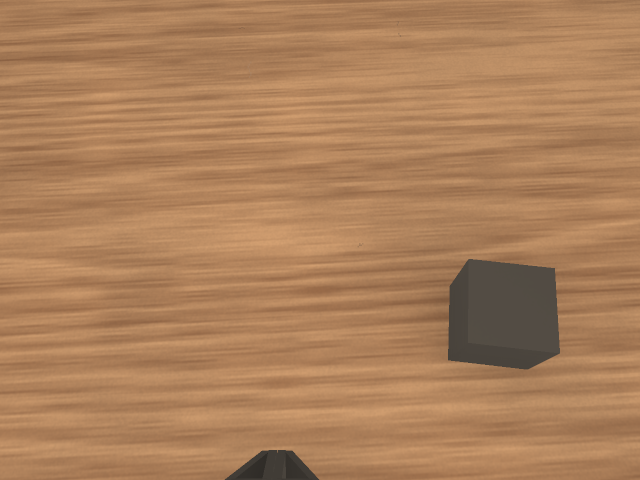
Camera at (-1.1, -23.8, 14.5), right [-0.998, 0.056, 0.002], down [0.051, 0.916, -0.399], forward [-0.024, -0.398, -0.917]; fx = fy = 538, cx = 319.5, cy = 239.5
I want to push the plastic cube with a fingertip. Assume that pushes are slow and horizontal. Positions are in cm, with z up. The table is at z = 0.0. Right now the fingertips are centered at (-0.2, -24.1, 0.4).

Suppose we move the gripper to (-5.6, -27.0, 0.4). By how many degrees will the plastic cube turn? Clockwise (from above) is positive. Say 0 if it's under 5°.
-10

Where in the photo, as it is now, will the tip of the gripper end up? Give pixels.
(479, 332)
